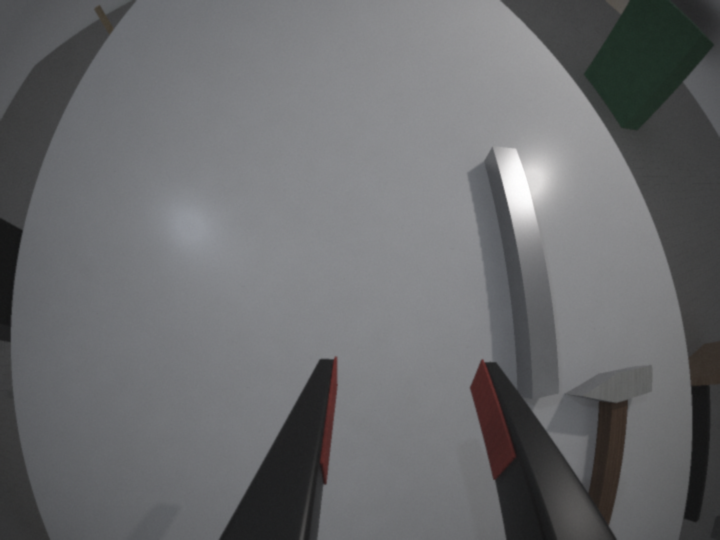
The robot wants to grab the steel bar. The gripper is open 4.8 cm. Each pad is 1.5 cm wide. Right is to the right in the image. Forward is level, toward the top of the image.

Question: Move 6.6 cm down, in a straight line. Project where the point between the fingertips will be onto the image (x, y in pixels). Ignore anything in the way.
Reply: (389, 367)

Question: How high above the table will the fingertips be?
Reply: 3.1 cm

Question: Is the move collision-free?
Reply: Yes

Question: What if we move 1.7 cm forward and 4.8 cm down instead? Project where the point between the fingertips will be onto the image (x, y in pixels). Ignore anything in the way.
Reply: (392, 335)

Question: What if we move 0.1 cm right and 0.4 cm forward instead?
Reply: (412, 363)

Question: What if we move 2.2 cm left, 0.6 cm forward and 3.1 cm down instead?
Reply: (347, 357)

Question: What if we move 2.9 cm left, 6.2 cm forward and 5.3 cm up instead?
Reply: (305, 106)
